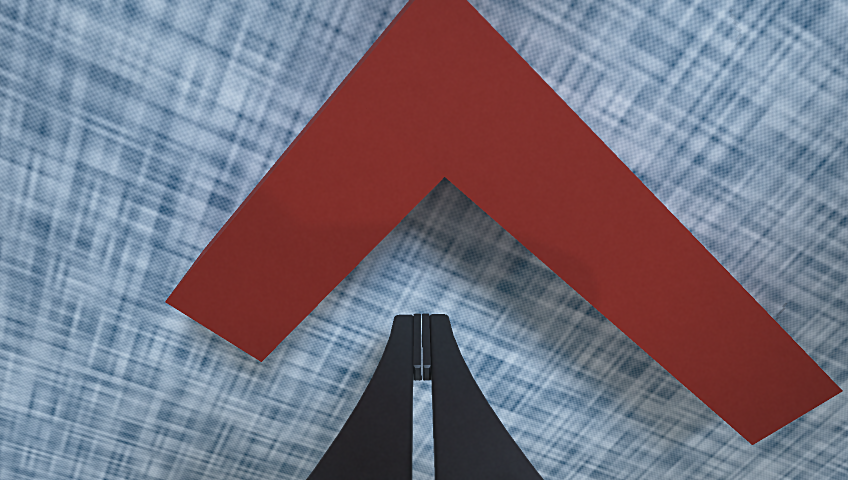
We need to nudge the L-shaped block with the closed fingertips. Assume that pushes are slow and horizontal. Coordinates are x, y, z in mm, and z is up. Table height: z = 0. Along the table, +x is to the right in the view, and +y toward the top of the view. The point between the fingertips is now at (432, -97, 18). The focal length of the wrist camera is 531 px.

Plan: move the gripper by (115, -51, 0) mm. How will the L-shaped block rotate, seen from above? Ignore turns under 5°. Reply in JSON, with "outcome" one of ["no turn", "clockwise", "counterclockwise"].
{"outcome": "no turn"}
